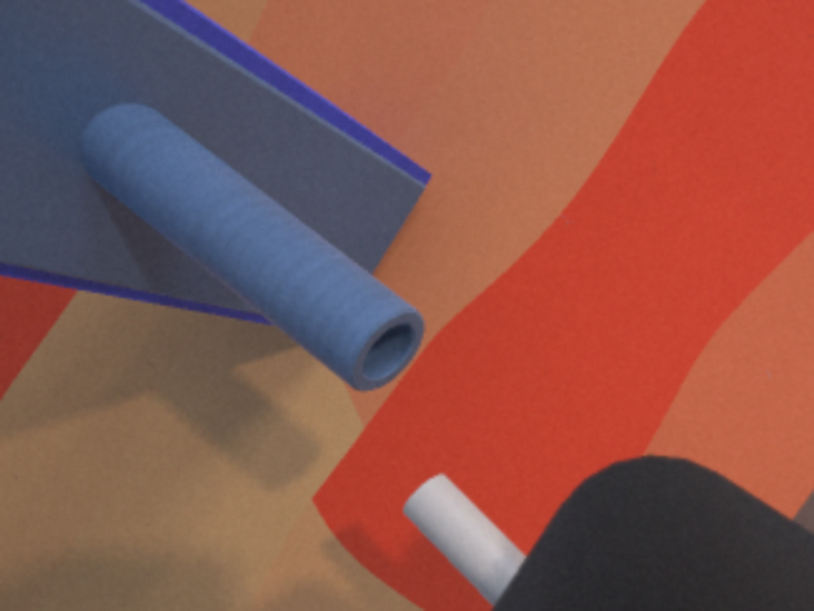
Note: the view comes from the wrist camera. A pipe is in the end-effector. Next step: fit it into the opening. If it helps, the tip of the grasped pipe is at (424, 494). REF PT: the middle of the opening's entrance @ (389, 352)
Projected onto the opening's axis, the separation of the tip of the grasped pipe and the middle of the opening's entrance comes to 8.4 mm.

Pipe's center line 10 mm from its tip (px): (472, 543)
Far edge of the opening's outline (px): (400, 363)
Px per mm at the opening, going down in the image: 8.3
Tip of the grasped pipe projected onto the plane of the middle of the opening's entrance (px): (382, 459)
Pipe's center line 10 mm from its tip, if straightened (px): (477, 537)

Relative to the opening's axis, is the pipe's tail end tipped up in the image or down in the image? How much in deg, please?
6° down

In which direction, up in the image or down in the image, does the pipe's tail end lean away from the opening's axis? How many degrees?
6° down

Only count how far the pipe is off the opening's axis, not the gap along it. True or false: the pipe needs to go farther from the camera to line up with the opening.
False

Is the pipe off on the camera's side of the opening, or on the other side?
the other side
